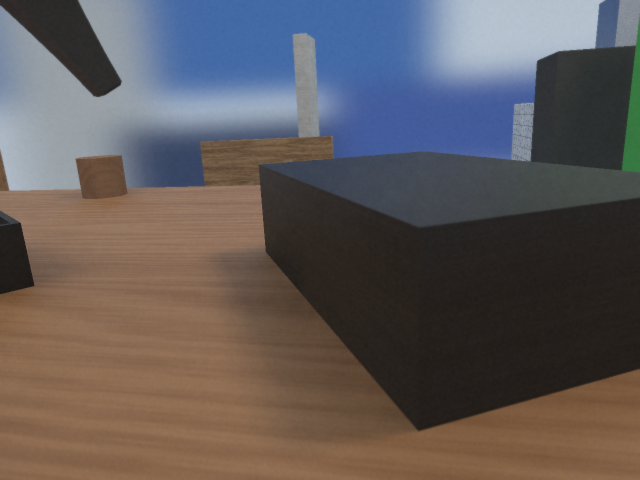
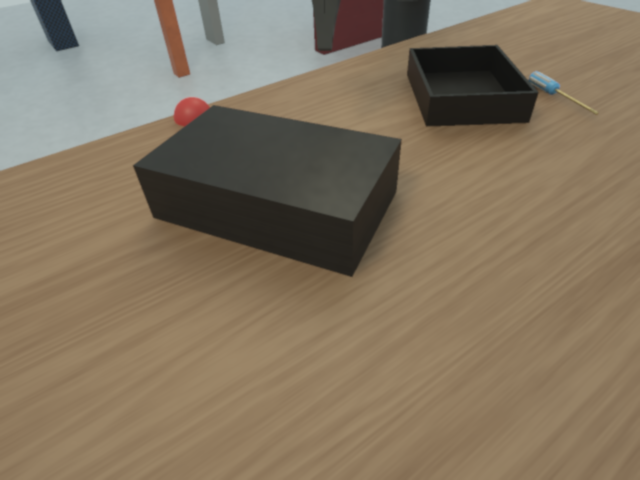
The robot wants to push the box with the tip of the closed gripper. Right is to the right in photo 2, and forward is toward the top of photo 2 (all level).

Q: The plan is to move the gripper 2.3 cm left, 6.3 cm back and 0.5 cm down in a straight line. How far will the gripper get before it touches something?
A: All the way
